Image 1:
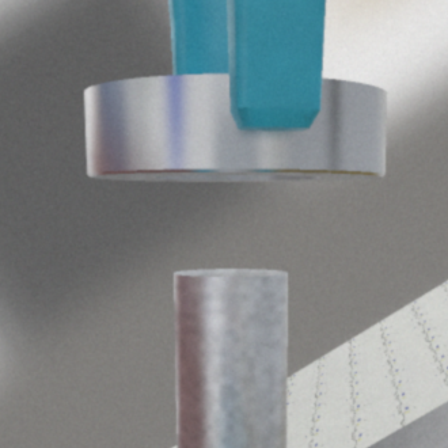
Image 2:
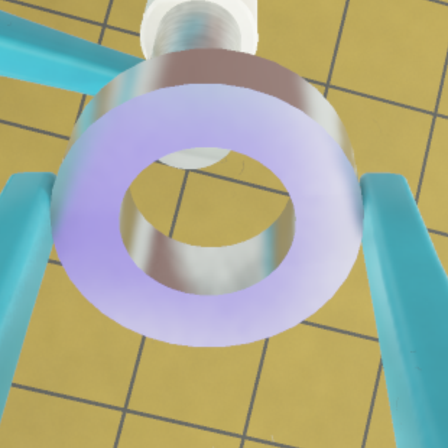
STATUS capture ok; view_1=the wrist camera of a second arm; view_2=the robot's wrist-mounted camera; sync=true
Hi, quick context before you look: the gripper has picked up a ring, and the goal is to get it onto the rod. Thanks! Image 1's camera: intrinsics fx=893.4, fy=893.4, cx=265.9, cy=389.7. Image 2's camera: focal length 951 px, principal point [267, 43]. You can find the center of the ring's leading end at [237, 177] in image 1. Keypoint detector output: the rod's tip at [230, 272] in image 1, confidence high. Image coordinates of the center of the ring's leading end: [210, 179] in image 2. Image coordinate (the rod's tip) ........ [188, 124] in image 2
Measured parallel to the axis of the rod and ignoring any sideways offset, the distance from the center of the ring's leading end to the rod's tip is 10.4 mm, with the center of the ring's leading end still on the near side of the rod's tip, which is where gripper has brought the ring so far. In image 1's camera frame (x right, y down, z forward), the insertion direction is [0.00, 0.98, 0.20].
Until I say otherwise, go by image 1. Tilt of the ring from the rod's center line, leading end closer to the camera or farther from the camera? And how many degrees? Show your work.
Leading end at [237, 177]
10 mm back along its center line: [236, 84]
If it were straight, that would be at [236, 84]
The difference has a component of 0.0 px closer to the camera
At about 1.23 px/mm, that's 0.0 / 1.23 = 0.0 mm
Its tail end leans asin(0.0 / 10) = 0° that way
Answer: 0°
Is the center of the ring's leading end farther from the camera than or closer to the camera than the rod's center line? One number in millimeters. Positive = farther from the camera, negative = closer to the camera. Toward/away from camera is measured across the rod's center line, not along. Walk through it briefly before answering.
Image 1: leading end at [237, 177], rod at [230, 272]
Image 2: leading end at [210, 179], rod at [188, 124]
Let g be the gap along the axis, d the offset away from image 1's camera, and s the offset to the right in image 1
s ≈ 0.8 mm
In image 1 it looks 10.6 mm out along the axis: 1.0 g + 0.07 d = 10.6
In image 2 it looks 3.2 mm across the axis (right is positive): 1.0 d - 0.07 s = 3.2
Solving: g = 10.4 mm, d = 3.3 mm
Answer: 3.3
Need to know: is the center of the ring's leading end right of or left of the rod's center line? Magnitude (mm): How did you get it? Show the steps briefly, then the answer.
Leading end at [237, 177], rod at [230, 272]
Gap along the axis ≈ 10.4 mm
Pushed straight on, it lands at [237, 270]
Its miss has a component of 6.9 px right
Scale that way ≈ 8.84 px/mm
Offset = 6.9 / 8.84 = 0.8 mm
Answer: right, 0.8 mm
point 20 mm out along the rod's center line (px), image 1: [229, 84]
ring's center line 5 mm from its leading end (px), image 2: [209, 204]
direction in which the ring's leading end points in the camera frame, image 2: [-0.02, -0.40, 0.91]
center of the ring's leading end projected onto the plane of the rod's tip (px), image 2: [213, 134]
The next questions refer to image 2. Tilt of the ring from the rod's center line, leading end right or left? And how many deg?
0°
